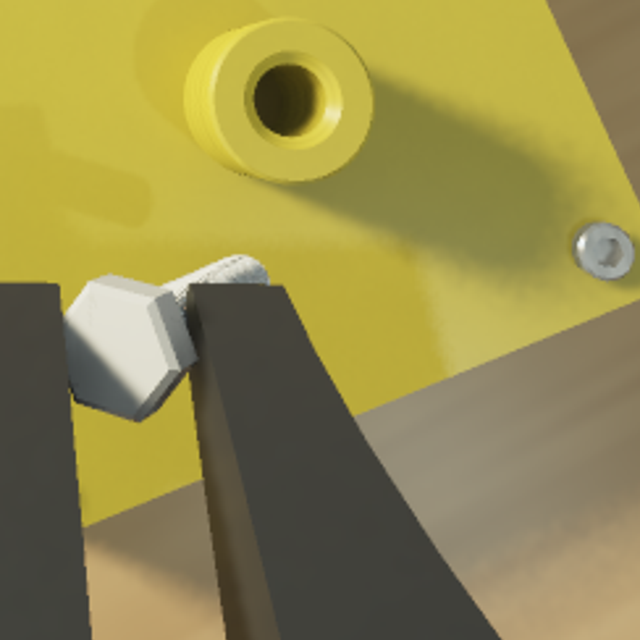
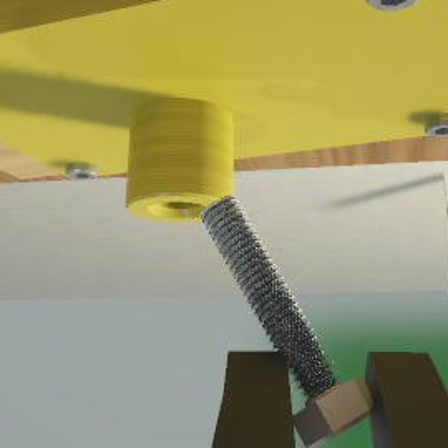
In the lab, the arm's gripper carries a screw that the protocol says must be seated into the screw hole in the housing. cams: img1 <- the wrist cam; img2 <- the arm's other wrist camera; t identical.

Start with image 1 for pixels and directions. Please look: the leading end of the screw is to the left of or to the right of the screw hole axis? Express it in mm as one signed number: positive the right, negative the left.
-5.7
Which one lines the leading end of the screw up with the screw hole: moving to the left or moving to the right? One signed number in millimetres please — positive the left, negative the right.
-5.7
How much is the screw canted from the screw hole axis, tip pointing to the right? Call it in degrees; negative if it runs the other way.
29
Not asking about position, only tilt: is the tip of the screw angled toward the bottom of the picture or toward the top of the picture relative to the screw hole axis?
up
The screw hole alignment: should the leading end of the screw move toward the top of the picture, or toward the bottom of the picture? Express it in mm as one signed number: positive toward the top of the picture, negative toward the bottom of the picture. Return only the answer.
15.2
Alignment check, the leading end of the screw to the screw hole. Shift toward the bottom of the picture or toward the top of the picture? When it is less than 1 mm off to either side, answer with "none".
up
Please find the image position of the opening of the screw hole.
(293, 100)
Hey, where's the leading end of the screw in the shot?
(242, 284)
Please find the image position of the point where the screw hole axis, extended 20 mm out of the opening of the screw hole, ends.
(363, 98)
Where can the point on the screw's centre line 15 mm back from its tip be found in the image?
(180, 317)
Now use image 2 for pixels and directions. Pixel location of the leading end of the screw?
(217, 205)
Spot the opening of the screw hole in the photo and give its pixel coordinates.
(179, 210)
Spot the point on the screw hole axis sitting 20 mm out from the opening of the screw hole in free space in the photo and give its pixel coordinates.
(174, 363)
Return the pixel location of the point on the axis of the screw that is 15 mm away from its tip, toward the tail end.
(282, 320)
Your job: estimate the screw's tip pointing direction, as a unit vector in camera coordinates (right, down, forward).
[-0.48, -0.80, 0.36]
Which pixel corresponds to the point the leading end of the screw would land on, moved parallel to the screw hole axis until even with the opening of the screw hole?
(217, 176)
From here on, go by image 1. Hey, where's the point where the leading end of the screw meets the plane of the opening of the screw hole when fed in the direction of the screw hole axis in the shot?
(234, 278)
